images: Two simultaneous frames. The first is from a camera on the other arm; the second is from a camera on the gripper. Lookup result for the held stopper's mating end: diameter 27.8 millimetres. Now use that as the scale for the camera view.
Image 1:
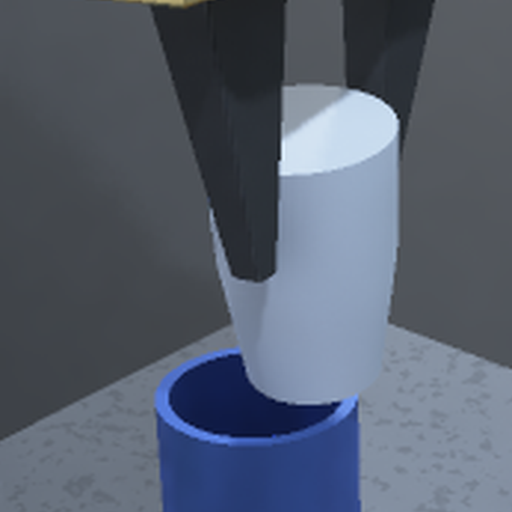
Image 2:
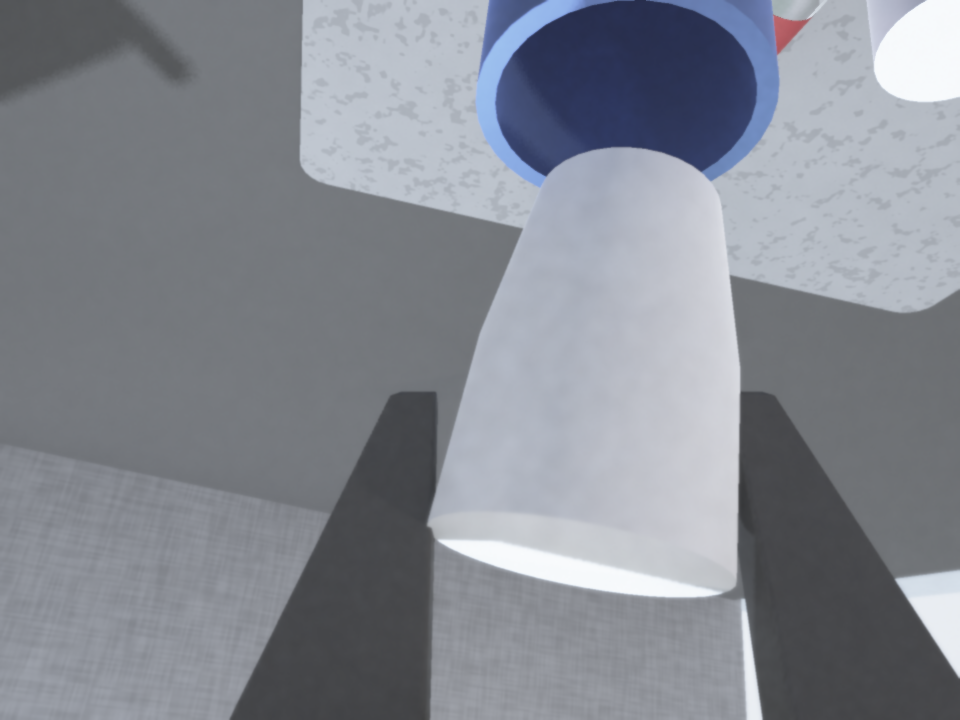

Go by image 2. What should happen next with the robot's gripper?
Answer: Swing the held stopper's rear end 6 degrees right, pivoting on its tip. Shift the held stopper 0.9 mm left and 9.8 mm towards the camera. Then slide it straight in.
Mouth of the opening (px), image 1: (256, 393)
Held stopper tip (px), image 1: (314, 365)
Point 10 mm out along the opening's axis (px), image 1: (253, 337)
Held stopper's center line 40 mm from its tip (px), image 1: (299, 139)
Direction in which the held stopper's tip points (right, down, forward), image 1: [0.07, 0.87, 0.49]
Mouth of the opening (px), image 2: (621, 111)
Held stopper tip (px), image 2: (627, 209)
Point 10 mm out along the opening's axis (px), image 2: (620, 181)
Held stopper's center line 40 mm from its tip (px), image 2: (578, 540)
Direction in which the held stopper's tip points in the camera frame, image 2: [0.20, -0.89, 0.41]
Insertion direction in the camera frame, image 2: [0.10, -0.89, 0.44]
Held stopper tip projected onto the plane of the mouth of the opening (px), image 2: (628, 169)
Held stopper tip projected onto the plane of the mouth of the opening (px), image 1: (315, 399)
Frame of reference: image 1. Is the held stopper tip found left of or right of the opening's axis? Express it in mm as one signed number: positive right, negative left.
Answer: 9.4
